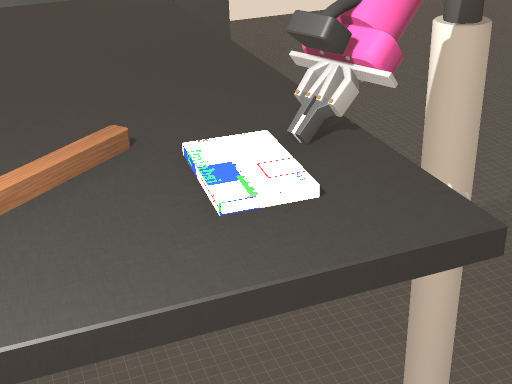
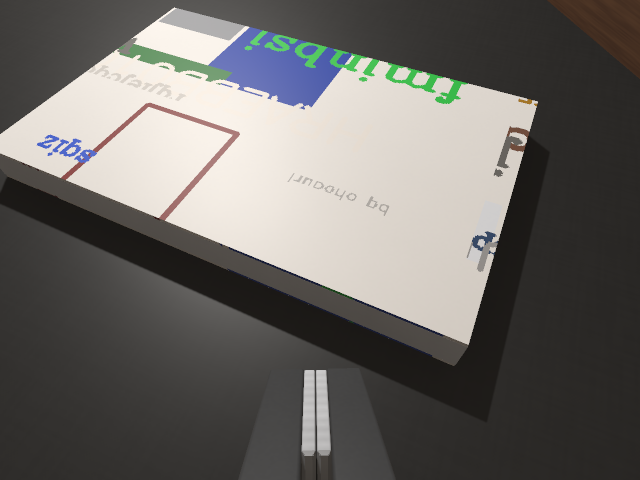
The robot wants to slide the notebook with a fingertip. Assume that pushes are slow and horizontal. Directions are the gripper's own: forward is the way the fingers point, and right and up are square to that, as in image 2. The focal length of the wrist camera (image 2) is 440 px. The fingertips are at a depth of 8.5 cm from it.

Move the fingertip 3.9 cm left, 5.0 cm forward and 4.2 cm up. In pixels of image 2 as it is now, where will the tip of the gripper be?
(173, 175)

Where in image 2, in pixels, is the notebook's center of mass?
(276, 138)

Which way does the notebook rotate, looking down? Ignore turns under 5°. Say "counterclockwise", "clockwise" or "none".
clockwise
